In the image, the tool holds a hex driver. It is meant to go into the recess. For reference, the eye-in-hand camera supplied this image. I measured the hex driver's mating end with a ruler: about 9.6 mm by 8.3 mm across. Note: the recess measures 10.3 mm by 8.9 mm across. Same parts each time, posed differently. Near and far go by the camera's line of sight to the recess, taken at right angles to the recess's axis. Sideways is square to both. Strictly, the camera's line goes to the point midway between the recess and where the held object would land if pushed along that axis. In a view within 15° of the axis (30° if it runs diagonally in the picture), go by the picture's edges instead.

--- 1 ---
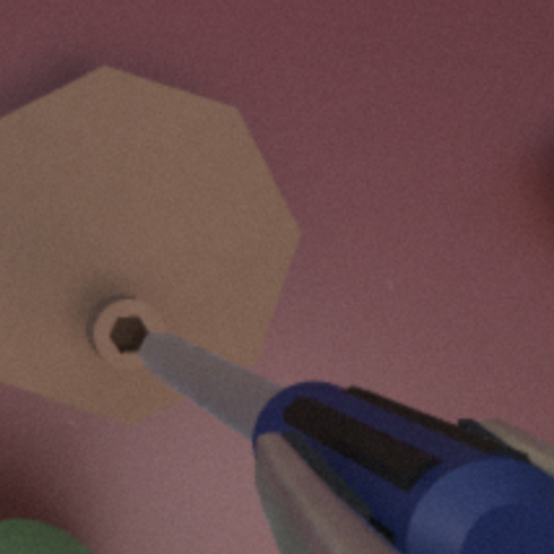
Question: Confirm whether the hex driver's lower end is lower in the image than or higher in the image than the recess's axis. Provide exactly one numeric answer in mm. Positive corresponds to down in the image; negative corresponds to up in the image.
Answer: 0.0
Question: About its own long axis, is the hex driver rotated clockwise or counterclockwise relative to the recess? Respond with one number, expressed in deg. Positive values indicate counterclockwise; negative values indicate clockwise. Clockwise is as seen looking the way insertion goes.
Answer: 0
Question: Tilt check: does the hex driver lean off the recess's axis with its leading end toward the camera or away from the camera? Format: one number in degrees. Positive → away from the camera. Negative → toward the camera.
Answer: 0

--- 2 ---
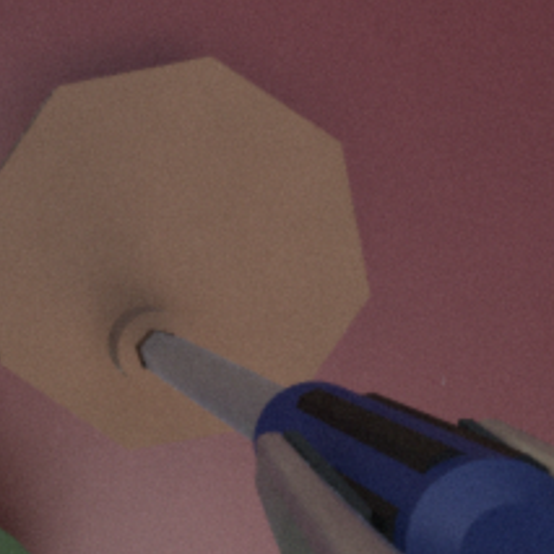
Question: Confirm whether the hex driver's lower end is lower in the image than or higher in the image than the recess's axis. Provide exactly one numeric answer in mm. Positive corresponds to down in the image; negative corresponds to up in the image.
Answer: -0.2
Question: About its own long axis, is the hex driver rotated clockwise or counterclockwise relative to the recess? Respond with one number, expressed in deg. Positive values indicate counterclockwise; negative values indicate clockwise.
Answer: 0
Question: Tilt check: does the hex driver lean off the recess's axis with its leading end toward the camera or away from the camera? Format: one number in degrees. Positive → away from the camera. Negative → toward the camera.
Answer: 0

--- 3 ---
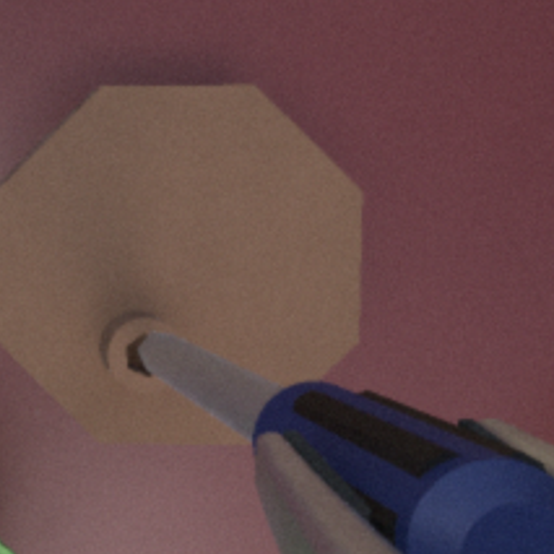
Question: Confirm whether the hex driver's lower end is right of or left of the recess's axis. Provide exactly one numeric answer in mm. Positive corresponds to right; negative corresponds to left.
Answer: 0.2
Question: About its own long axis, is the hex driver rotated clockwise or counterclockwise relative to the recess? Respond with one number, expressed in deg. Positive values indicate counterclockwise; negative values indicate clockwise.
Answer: 15
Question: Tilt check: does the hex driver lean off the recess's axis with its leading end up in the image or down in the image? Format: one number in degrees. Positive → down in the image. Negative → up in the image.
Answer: 2

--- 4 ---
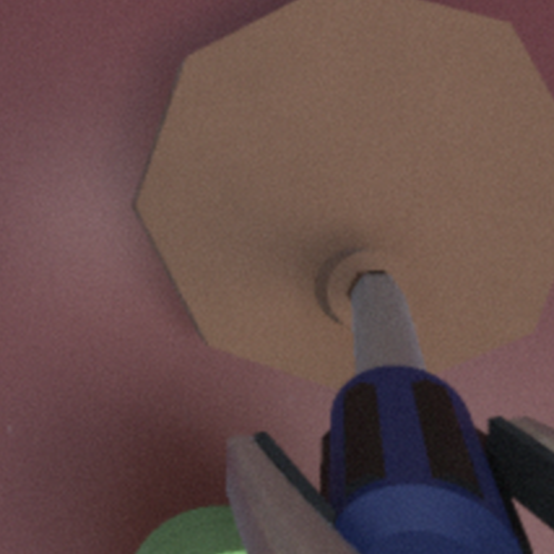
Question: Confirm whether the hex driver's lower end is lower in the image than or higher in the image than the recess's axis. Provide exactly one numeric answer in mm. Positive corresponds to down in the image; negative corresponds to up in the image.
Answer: -0.1
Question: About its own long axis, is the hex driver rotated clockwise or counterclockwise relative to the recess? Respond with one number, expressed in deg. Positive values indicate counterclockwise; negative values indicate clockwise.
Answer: -3
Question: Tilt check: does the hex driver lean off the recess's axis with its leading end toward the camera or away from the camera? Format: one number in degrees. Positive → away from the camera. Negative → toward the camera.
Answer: 12

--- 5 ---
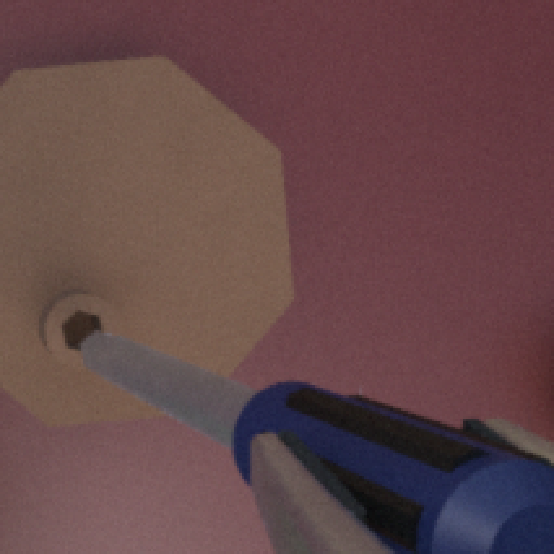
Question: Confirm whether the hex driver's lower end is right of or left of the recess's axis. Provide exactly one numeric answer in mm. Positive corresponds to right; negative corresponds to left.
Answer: 1.5
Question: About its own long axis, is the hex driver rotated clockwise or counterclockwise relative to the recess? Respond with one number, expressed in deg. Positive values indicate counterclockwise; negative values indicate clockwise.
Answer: 1
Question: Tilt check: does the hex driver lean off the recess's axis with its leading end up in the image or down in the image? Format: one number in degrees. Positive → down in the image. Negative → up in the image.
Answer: 0

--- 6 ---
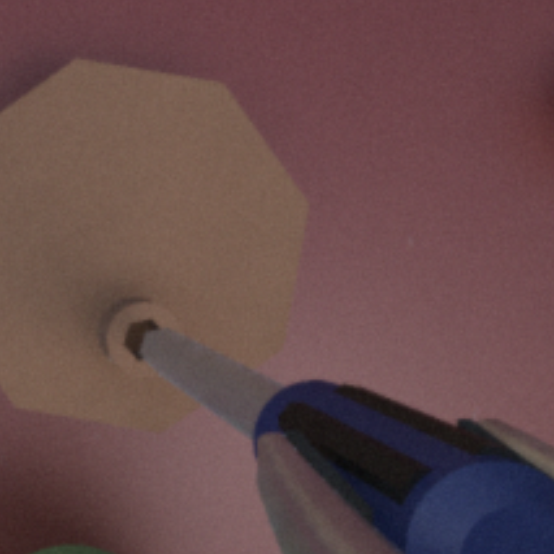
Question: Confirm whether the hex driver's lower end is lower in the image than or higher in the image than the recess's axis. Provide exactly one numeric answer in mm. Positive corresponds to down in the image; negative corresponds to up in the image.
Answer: -0.1
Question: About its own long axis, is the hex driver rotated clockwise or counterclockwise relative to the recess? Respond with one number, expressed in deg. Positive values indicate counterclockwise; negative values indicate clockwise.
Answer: 0

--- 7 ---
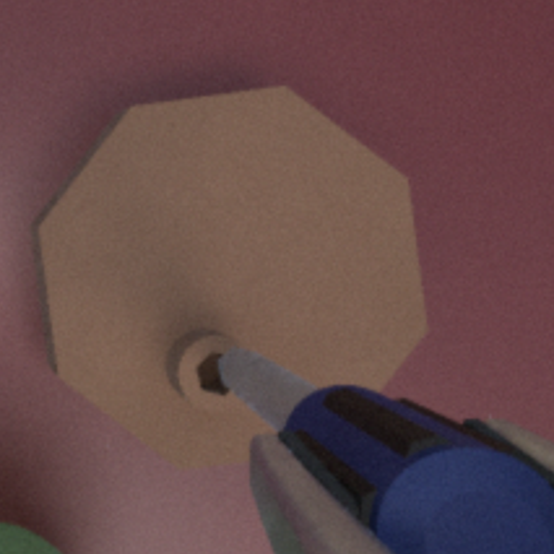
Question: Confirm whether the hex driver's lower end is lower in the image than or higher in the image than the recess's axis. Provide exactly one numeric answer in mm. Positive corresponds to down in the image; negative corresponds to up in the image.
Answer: -3.3
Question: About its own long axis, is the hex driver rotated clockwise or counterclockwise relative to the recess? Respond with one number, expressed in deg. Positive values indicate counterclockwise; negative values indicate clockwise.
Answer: -2
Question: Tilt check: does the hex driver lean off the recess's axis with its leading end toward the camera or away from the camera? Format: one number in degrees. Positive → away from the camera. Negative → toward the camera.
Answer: 9

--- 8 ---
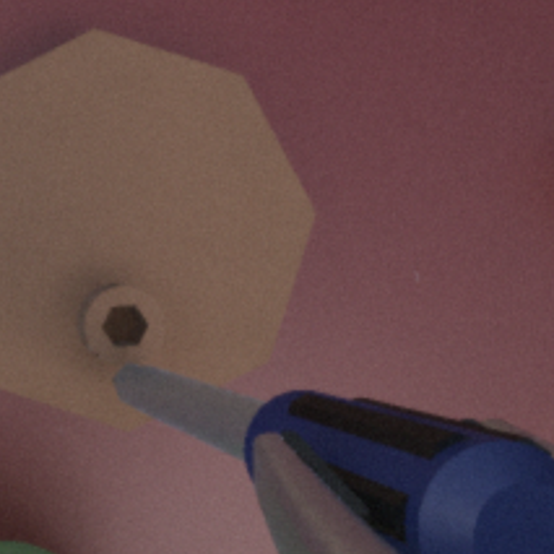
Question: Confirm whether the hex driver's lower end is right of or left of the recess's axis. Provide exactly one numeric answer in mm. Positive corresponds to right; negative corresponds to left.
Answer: 1.4
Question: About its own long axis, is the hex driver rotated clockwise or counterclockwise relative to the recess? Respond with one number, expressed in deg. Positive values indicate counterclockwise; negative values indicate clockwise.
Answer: -16
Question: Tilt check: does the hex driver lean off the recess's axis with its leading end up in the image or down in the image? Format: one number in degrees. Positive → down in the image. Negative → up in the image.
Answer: 2
